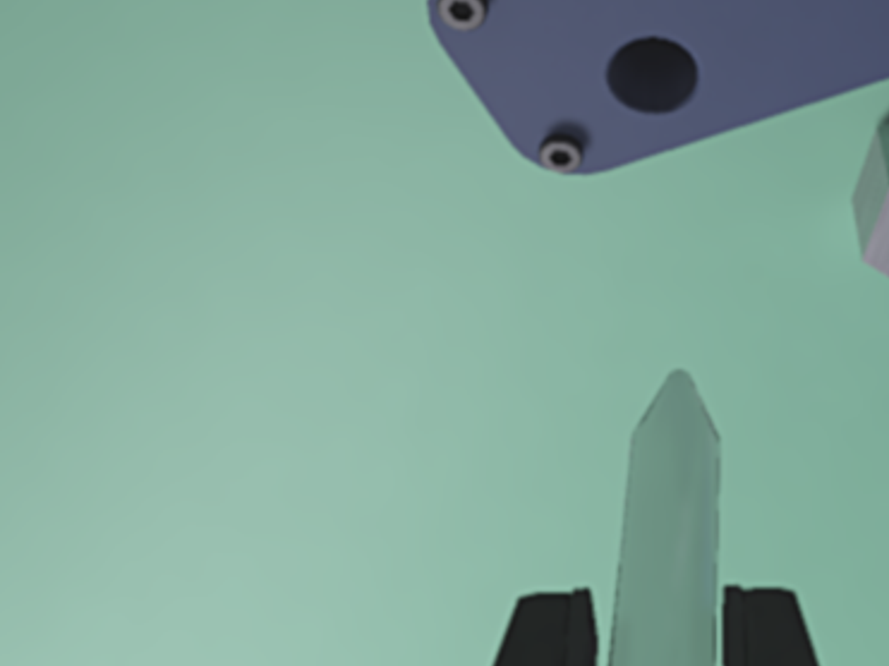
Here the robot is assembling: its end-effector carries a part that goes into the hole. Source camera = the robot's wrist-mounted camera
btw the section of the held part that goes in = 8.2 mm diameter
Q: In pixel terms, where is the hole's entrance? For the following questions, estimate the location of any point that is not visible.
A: x=653, y=76
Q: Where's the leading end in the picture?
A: x=679, y=375
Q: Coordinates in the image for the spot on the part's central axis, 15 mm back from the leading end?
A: x=670, y=519
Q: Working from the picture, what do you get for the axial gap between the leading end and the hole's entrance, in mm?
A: 37 mm
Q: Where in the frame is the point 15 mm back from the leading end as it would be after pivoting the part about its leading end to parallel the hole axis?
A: x=677, y=519
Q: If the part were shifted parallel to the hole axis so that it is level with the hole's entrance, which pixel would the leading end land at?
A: x=684, y=138
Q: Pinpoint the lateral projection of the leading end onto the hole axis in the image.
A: x=639, y=310
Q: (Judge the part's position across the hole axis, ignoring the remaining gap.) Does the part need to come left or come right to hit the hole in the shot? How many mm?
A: Left, 4 mm
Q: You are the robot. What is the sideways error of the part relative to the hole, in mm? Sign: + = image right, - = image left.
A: +4 mm
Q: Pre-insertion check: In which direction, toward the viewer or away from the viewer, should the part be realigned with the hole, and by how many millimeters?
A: Toward the viewer, 9 mm
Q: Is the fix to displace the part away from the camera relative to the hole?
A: No
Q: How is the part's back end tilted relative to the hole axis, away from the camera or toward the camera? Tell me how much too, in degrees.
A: Away, 1°
